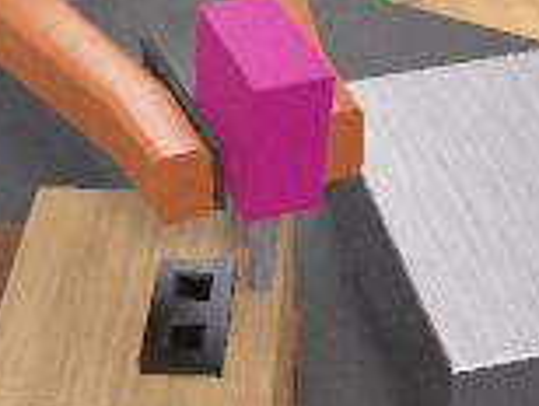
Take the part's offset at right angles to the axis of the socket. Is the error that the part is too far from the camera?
Yes
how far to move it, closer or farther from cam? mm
closer, 6.4 mm
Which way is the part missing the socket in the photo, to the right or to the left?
It's missing it to the right.
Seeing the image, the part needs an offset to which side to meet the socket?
The left
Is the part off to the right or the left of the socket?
It's off to the right.
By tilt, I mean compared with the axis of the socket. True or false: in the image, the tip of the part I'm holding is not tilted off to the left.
False
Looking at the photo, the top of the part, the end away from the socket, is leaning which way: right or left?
right
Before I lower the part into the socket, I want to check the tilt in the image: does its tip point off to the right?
No
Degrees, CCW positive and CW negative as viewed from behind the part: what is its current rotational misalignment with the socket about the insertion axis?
26°
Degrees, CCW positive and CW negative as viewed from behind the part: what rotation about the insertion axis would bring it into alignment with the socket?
-26°
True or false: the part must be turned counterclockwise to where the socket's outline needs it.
False
